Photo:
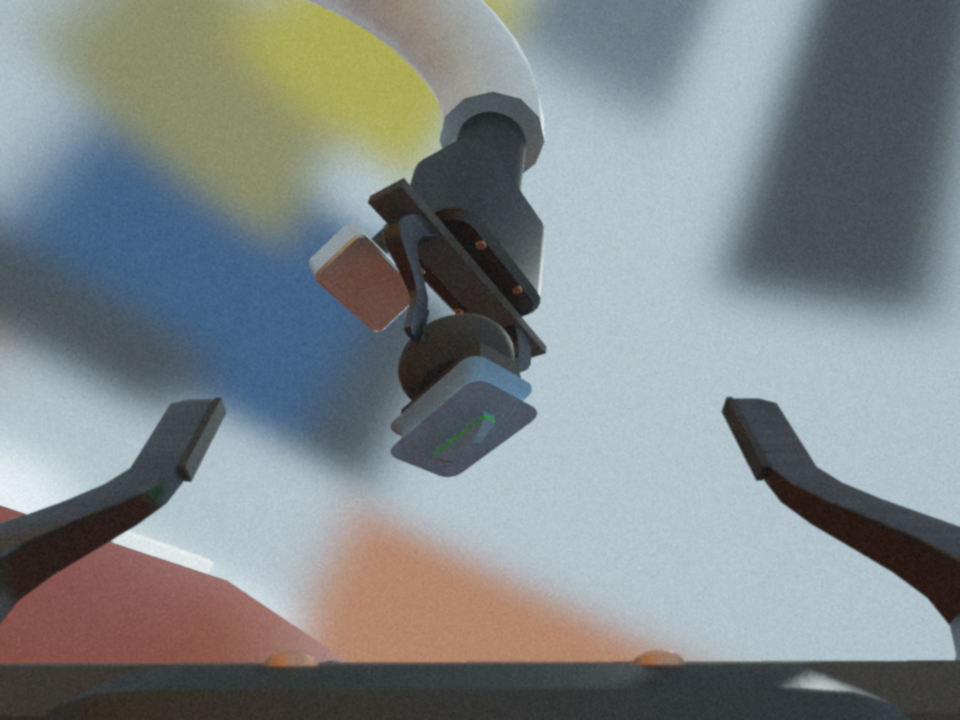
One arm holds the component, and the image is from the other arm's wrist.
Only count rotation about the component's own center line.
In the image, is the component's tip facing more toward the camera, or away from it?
Toward
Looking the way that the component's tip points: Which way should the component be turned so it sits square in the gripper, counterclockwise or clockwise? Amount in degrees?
Counterclockwise, 15 deg
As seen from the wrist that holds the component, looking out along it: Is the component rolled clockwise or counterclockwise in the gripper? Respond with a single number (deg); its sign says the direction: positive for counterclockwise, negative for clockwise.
-15
